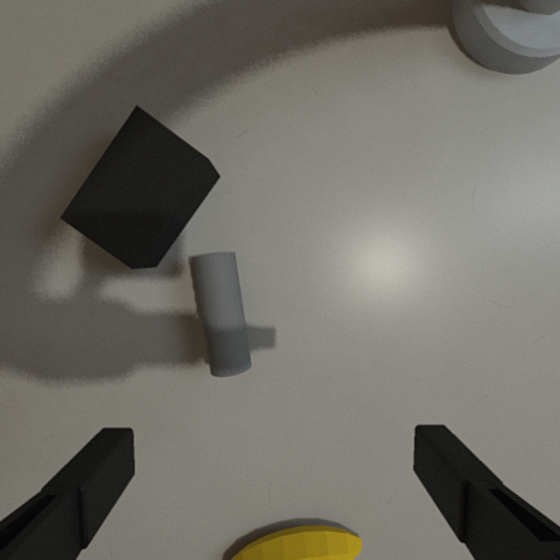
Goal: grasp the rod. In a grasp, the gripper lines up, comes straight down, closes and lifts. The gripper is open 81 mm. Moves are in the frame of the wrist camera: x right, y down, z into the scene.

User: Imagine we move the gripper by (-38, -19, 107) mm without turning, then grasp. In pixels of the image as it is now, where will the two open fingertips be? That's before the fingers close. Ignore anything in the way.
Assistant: (157, 327) and (281, 326)

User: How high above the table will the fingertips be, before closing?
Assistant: 14 mm

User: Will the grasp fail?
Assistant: No

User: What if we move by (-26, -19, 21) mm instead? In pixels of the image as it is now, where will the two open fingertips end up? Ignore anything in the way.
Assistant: (90, 365) and (314, 363)

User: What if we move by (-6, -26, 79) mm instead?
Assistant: (193, 322) and (338, 321)

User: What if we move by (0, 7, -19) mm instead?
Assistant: (94, 528) and (449, 522)

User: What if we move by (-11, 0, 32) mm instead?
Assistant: (147, 404) and (349, 402)
